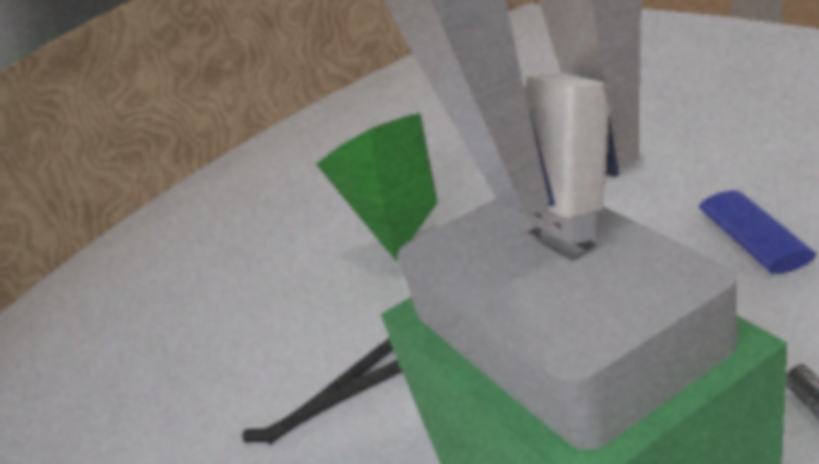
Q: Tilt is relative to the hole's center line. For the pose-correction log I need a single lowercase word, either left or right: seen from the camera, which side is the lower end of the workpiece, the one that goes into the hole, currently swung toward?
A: left

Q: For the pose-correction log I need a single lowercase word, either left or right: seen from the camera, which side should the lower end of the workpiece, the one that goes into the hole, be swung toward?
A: right

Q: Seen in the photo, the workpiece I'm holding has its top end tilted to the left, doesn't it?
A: No

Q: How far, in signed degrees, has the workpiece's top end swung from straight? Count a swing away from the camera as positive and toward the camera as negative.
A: +8.9°
